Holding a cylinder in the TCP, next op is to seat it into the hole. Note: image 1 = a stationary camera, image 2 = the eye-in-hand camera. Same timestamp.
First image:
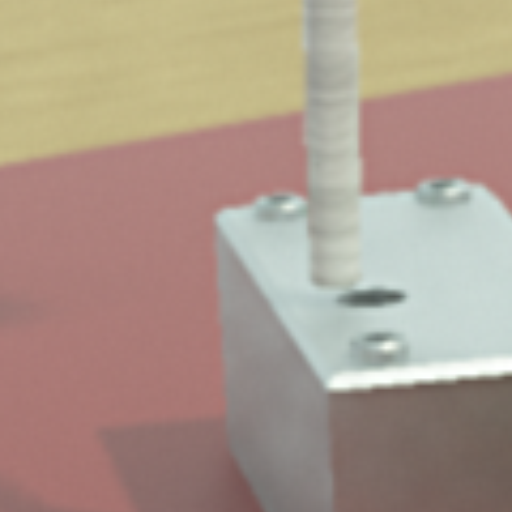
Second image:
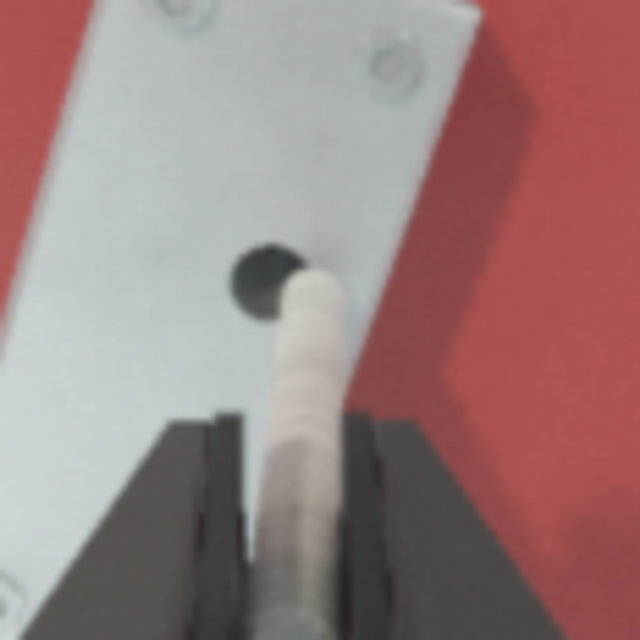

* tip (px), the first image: (335, 286)
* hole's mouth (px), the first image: (371, 298)
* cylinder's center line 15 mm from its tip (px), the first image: (332, 117)
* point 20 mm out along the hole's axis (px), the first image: (360, 74)
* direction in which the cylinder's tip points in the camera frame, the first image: [0.03, 0.95, 0.32]
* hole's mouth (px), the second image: (270, 283)
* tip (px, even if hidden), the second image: (314, 296)
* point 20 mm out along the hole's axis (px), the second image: (266, 384)
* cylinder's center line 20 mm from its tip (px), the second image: (306, 401)
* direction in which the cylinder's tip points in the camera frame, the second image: [0.04, -0.29, 0.96]
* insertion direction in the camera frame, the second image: [0.00, -0.29, 0.96]
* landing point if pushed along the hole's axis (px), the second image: (314, 289)
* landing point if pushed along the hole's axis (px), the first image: (336, 303)
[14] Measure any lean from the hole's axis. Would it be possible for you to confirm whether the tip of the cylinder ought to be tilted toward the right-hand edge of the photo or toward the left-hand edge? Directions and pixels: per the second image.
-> It ought to be tilted toward the left-hand edge.
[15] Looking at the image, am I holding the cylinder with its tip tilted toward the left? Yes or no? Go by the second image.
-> No
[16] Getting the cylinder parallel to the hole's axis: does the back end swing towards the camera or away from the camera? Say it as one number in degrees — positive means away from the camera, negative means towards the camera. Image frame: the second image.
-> -0.2
